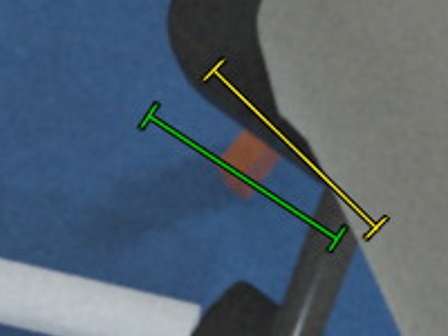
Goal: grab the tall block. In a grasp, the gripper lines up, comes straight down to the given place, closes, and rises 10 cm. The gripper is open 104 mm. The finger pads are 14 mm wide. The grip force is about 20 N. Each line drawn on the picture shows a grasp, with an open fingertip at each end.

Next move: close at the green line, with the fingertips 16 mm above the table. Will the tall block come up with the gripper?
Yes.
